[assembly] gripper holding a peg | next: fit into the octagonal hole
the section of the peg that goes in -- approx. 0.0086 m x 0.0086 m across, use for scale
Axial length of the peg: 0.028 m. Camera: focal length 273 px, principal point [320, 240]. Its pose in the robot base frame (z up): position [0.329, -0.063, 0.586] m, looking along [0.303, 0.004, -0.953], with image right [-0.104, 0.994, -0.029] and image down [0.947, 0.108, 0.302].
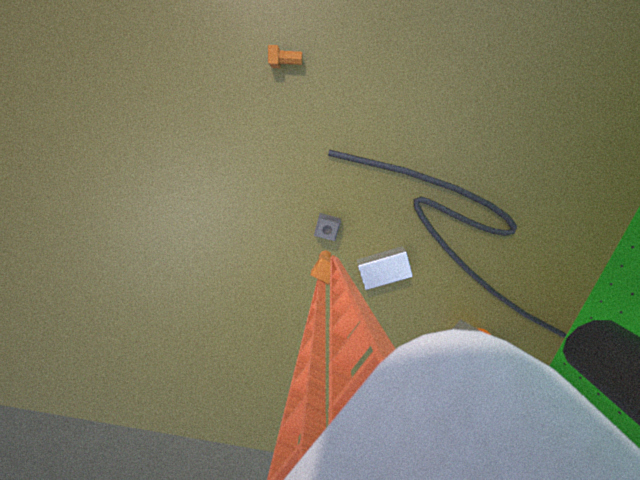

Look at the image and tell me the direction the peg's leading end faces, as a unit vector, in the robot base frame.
[0.01, 0.00, -1.00]

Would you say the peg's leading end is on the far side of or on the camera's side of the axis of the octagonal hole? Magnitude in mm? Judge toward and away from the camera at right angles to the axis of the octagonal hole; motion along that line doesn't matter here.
1 mm to the camera's side

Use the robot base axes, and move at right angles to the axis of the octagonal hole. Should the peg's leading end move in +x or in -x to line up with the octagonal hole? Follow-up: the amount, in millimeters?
1 mm +x

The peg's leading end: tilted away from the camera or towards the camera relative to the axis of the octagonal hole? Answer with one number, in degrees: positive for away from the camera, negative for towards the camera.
+1

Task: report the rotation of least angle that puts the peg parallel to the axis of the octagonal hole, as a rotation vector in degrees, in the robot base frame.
[0, 1, 0]

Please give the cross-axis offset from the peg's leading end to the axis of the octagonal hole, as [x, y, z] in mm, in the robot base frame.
[1.4, 1.2, 0.0]

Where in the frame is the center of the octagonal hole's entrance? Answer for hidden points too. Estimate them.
[327, 229]

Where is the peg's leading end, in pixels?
[325, 256]

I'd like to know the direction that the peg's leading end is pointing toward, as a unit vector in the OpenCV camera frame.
[0.03, -0.29, 0.96]

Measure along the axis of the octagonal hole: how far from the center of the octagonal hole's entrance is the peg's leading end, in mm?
Can't tell exactly at this size: roughly 67 to 95 mm. A closer look would help.

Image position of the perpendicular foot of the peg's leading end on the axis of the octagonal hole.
[327, 258]

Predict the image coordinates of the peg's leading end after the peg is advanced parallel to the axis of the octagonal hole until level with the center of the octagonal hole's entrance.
[326, 228]
